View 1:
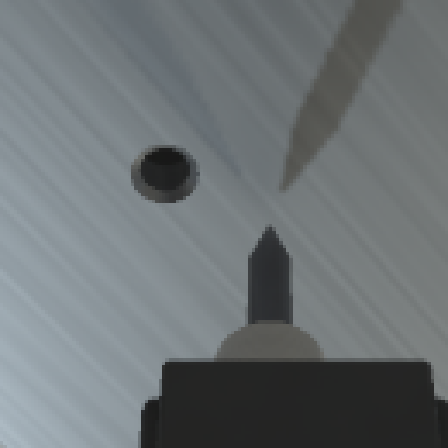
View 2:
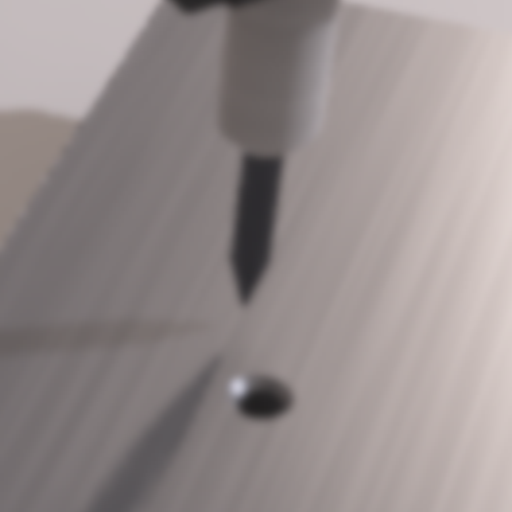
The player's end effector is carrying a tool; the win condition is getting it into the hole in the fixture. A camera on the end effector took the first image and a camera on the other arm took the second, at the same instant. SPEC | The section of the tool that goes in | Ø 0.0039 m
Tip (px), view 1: [269, 228]
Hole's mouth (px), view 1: [164, 174]
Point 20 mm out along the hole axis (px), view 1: [164, 298]
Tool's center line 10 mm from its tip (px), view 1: [269, 289]
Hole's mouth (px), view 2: [260, 397]
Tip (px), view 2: [244, 305]
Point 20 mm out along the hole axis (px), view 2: [279, 224]
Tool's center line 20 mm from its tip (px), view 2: [265, 135]
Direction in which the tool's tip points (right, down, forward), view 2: [0.03, 0.69, 0.72]
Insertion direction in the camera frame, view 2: [0.05, 0.72, 0.69]
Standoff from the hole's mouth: 2 mm
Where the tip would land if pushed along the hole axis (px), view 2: [242, 324]
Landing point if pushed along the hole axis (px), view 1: [268, 215]

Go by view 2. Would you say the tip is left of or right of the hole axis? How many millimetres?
2 mm left

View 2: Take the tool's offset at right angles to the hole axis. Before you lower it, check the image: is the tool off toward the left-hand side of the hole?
Yes

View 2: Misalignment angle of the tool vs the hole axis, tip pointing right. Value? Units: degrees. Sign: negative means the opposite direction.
-1.2

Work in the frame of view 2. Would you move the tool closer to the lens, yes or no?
Yes

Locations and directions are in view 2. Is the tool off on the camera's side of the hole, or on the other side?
the other side

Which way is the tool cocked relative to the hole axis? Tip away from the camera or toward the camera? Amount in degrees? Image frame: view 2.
2.0° away

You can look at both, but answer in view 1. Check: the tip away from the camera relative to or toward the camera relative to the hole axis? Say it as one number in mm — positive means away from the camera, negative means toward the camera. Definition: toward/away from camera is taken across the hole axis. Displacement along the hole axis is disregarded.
5
